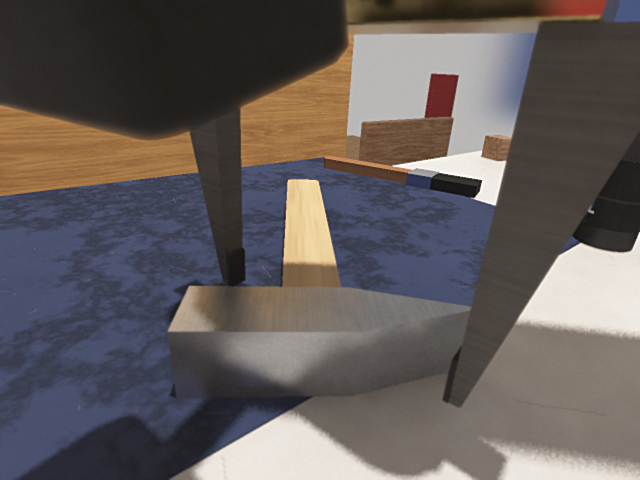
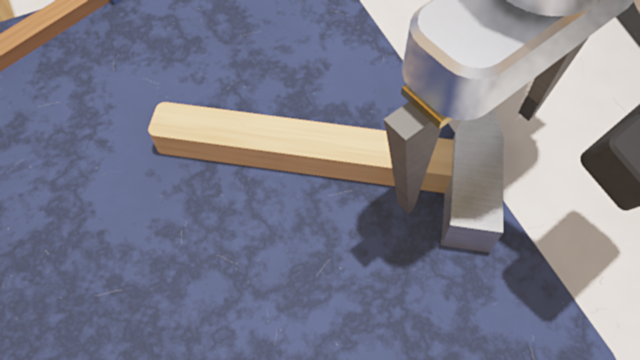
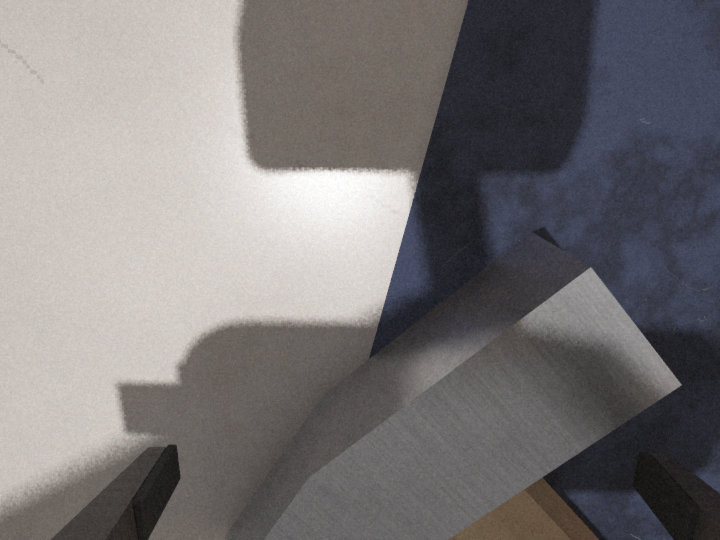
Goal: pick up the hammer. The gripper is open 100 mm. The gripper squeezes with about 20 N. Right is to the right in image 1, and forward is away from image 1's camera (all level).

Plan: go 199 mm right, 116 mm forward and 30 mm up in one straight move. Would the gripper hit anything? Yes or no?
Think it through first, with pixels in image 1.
Path of the gripper's tip: (324, 328) to (632, 192)
Height above the table: 17 mm to 46 mm
After 21 mm, a finger hits the hammer at (284, 262).
Answer: Yes
